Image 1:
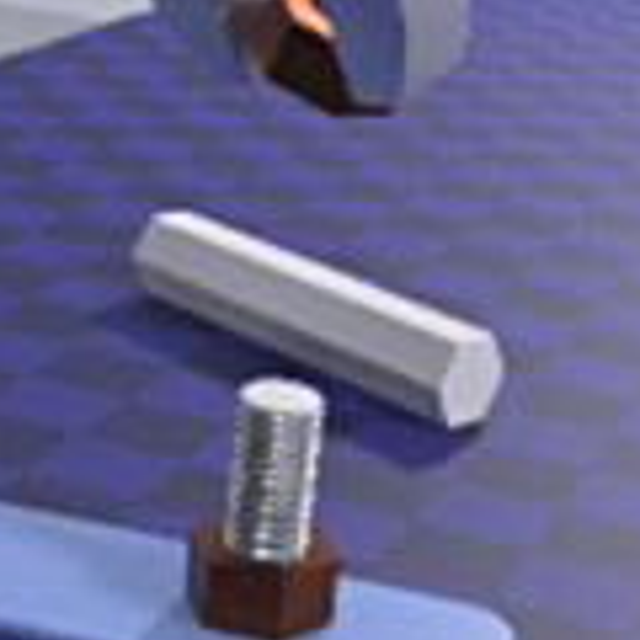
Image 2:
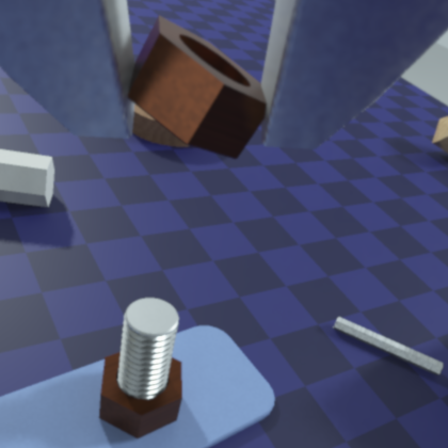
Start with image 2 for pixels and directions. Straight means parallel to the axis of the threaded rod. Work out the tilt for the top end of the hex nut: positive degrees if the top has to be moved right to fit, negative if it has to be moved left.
-21°
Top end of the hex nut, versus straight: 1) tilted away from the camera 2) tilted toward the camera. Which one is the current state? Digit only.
1
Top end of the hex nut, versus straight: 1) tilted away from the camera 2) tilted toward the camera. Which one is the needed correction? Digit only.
2
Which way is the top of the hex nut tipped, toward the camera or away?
away
